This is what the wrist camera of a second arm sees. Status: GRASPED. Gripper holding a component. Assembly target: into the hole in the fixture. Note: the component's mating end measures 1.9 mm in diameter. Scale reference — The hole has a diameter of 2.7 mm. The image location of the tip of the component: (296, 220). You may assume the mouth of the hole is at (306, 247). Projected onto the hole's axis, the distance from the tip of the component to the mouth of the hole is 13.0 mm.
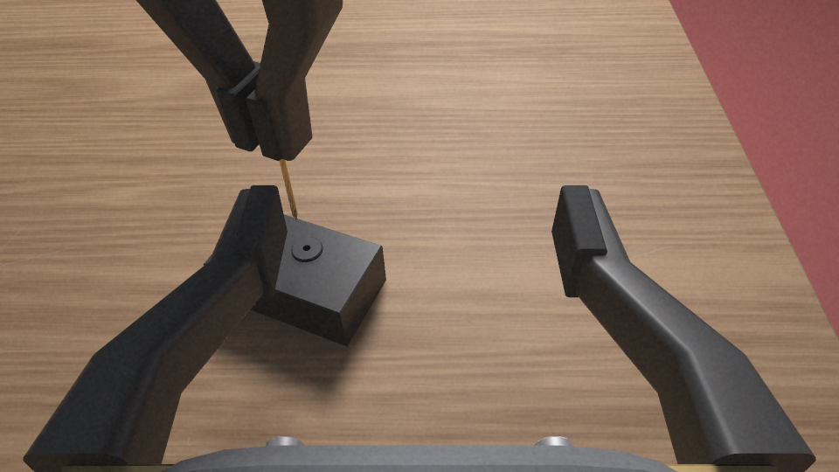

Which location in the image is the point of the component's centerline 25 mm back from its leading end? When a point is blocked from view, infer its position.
(282, 160)

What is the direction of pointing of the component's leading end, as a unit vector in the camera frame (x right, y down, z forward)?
[0.03, 0.70, 0.71]

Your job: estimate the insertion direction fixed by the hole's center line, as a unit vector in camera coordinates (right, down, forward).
[0.03, 0.66, 0.75]

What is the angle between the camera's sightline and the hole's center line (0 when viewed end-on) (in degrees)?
42°

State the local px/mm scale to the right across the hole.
2.9

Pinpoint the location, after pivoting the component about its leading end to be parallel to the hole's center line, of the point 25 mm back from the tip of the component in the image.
(281, 163)

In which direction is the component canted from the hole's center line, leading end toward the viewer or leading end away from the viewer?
toward

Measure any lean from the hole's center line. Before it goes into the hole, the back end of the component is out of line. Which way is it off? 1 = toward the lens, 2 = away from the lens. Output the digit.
2

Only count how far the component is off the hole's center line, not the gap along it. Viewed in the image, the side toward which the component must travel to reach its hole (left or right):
Right

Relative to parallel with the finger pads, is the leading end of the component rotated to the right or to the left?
right

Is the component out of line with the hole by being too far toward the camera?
No
